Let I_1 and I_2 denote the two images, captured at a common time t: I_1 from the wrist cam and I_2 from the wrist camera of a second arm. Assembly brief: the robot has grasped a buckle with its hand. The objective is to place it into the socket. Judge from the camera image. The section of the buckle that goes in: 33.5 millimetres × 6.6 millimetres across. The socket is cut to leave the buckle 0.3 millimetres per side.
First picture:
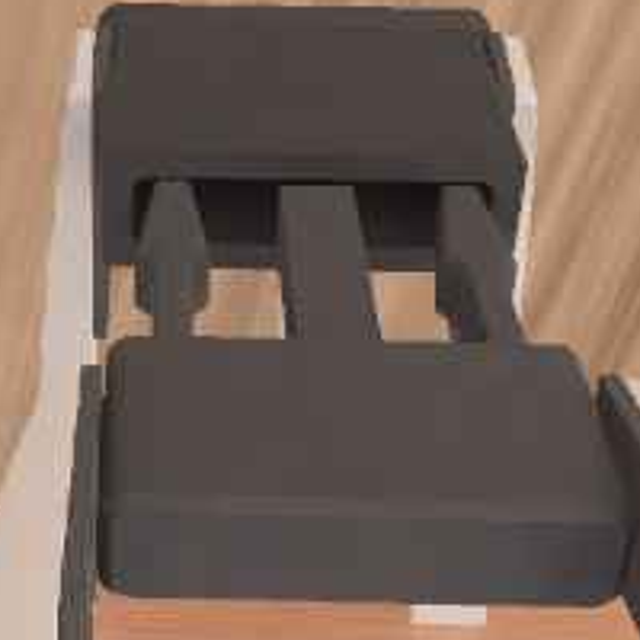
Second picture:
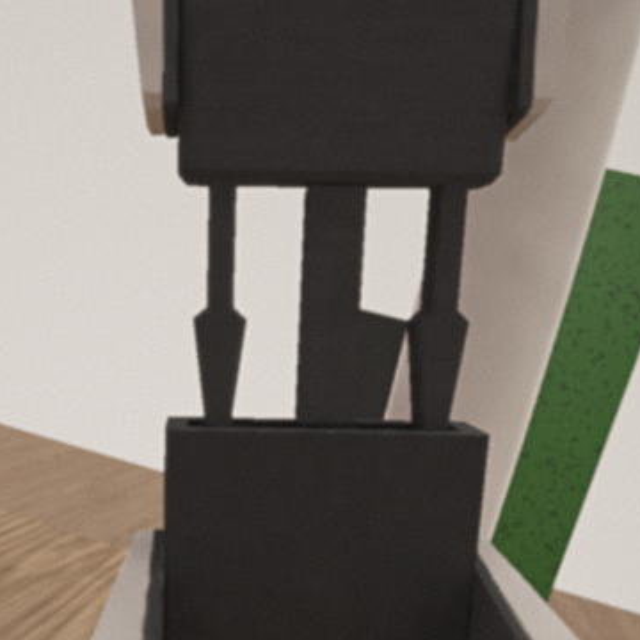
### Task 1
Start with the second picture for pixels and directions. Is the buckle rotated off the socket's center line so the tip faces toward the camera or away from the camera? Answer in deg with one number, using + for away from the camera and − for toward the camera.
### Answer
0
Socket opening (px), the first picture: [310, 213]
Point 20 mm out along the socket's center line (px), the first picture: [328, 327]
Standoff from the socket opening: 0.2 mm
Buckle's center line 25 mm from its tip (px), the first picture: [335, 360]
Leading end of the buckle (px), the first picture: [313, 214]
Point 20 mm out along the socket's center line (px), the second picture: [330, 260]
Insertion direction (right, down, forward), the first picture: [0.03, -0.57, 0.82]

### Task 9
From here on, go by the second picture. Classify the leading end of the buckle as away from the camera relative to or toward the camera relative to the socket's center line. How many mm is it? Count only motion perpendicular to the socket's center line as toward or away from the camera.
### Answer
Away, 0.1 mm
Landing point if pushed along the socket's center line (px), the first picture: [313, 213]
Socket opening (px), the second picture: [321, 425]
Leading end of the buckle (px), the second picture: [323, 423]
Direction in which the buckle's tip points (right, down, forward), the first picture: [0.03, -0.56, 0.83]
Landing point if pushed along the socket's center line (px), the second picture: [323, 425]

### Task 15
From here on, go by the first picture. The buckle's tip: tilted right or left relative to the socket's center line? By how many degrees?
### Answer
0°
